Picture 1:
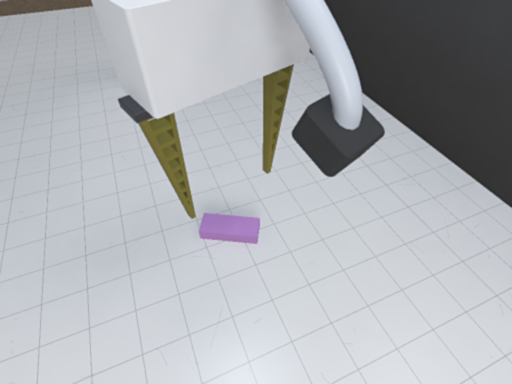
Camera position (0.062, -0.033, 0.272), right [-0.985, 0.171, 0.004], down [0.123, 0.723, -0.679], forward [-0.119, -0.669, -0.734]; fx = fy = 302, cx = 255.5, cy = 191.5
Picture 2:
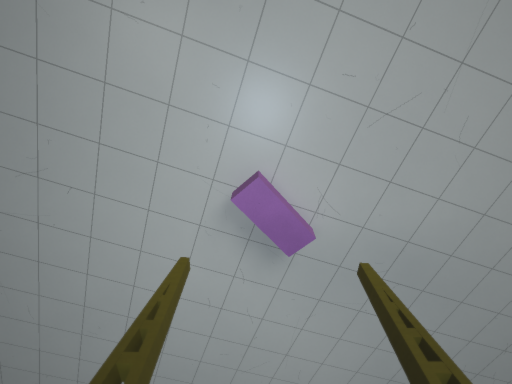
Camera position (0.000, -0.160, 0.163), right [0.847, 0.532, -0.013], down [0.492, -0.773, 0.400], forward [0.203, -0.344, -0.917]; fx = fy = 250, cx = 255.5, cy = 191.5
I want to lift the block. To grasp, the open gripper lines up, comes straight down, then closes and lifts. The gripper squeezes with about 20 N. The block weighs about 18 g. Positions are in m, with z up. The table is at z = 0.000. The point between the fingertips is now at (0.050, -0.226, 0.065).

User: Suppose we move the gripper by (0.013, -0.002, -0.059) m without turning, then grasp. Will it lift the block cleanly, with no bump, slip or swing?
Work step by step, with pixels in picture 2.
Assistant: Open fingertips: (225, 219) and (340, 222)
Their height above the table: 0.006 m
Way in: clear.
The fingers overlap it by 0.007 m from their tips.
Width at the pads: 0.039 m
Once gripped, the pads press on it about 15° from head-on.
Weight: about 18 g
Center of mass: (274, 215), 0.006 m horizontally from the middle of where it's gripped
The pads can hold that.
Answer: Yes
